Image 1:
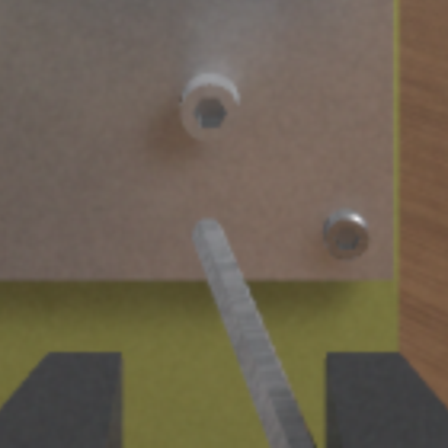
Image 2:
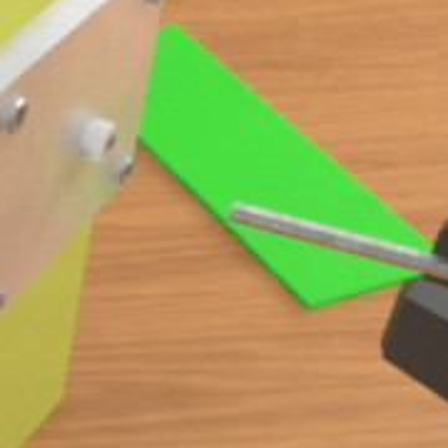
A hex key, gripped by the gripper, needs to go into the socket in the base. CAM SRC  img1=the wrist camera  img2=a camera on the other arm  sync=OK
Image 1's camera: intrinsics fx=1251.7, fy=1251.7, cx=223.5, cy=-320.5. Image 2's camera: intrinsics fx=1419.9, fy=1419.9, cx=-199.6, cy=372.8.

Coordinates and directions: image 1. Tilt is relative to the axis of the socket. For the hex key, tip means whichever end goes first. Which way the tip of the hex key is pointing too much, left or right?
It points too much to the left.
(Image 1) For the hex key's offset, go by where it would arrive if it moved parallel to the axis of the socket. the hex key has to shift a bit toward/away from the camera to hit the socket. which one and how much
toward, 4 mm
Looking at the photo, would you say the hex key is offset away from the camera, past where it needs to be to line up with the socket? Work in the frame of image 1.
Yes
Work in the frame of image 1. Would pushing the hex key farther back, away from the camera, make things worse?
Yes
